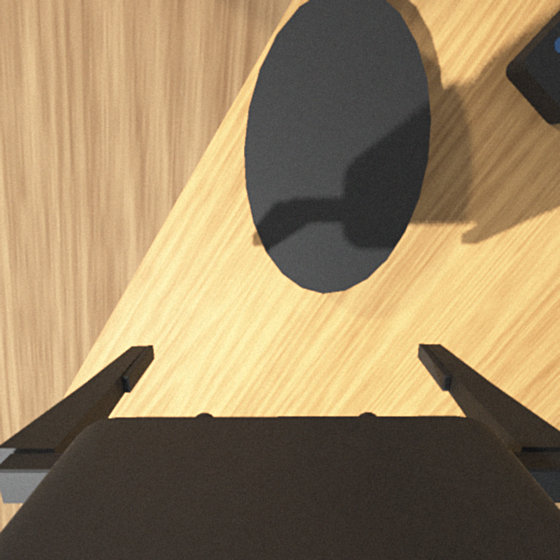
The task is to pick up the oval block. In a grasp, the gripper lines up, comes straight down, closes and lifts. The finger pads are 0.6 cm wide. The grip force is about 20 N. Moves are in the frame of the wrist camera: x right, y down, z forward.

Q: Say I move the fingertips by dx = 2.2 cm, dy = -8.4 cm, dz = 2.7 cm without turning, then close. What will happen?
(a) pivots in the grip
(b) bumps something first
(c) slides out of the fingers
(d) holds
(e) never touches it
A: e
